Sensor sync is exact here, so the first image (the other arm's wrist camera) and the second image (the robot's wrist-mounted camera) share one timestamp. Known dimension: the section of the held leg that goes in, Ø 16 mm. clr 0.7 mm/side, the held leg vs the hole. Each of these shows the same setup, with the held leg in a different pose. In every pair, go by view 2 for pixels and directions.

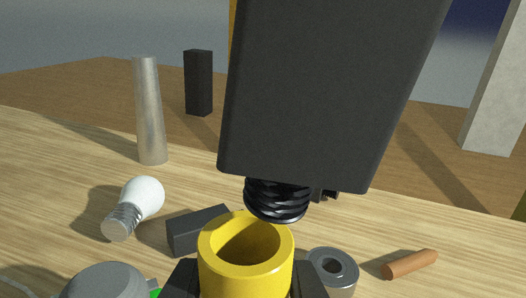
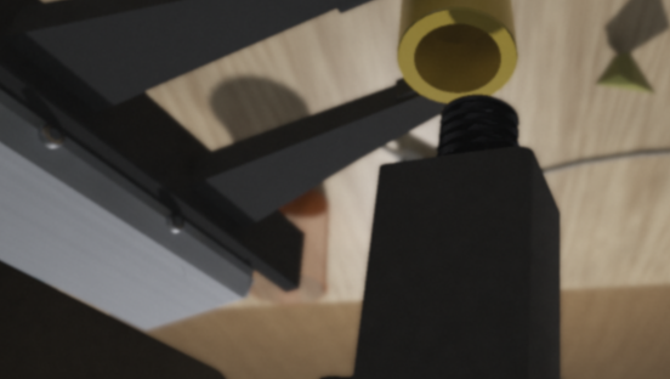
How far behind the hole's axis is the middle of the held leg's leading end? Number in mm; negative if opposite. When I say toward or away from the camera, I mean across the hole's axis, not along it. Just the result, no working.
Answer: 5.8
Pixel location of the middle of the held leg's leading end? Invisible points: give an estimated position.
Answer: [480, 117]
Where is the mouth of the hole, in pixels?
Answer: [457, 60]

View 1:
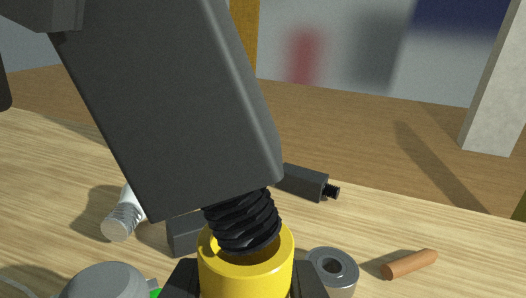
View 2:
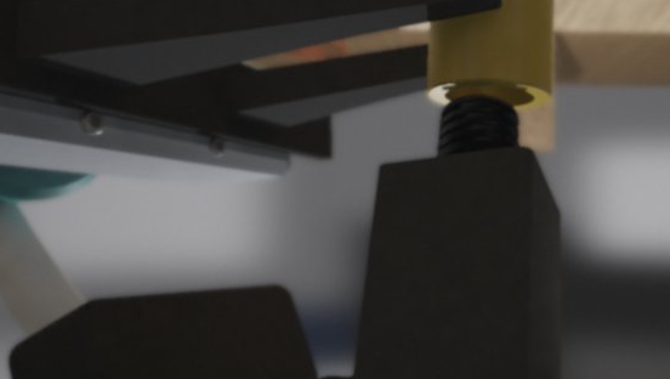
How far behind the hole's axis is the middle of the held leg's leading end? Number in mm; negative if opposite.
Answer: 2.2
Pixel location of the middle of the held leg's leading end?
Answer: [480, 117]
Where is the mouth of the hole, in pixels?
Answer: [489, 97]

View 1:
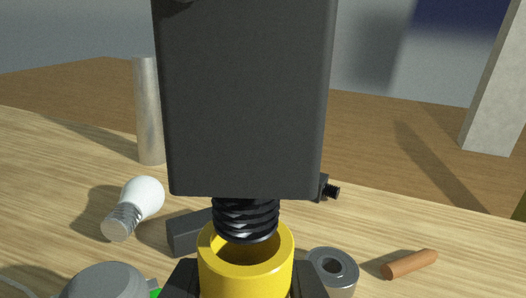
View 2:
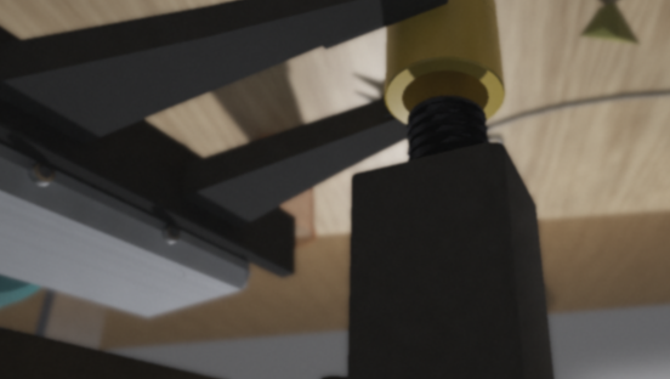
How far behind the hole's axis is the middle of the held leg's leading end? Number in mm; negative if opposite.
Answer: 0.0
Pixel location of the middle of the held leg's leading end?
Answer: [446, 118]
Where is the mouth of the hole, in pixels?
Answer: [445, 99]

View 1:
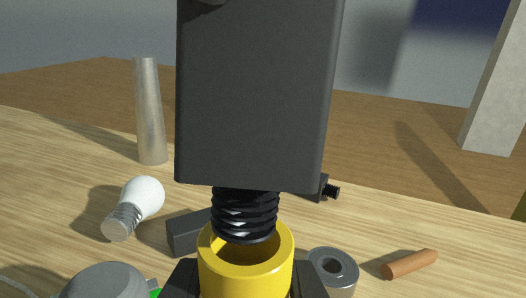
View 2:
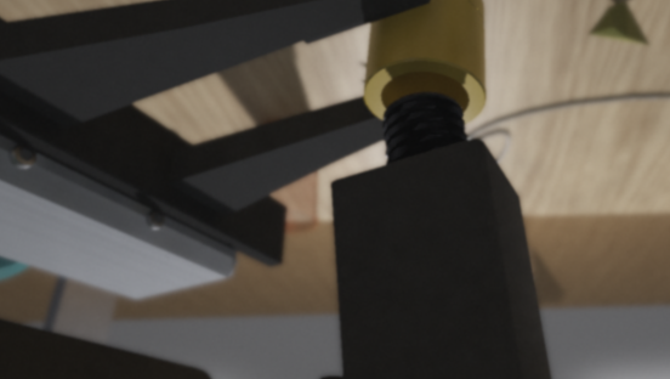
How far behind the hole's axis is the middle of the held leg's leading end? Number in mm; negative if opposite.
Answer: -0.4
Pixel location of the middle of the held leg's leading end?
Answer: [422, 114]
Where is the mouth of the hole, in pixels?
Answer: [425, 100]

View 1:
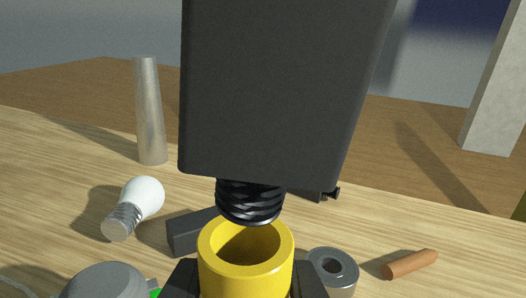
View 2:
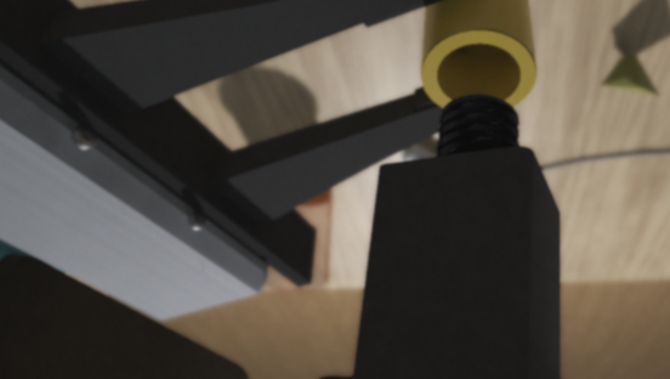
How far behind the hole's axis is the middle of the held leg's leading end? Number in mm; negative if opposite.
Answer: 0.6
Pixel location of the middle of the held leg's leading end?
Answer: [480, 117]
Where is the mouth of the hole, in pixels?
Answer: [478, 77]

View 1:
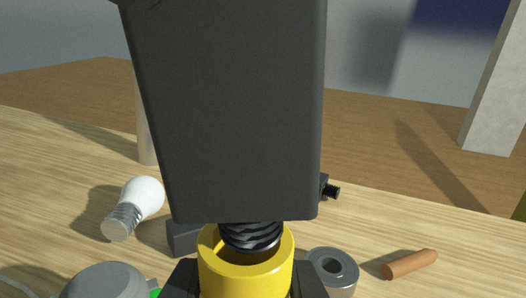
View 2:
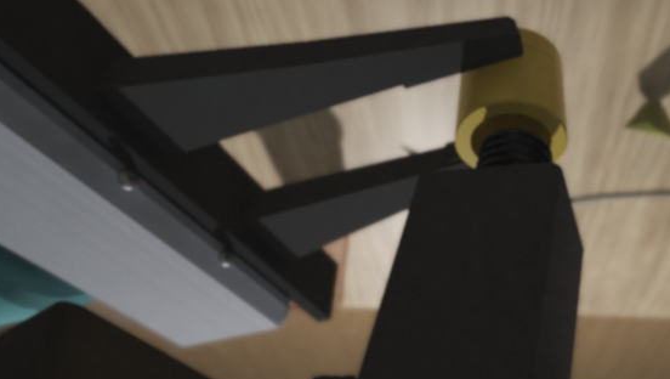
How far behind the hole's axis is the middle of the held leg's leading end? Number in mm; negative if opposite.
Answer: 1.2
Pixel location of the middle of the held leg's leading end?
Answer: [516, 154]
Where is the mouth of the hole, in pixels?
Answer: [510, 143]
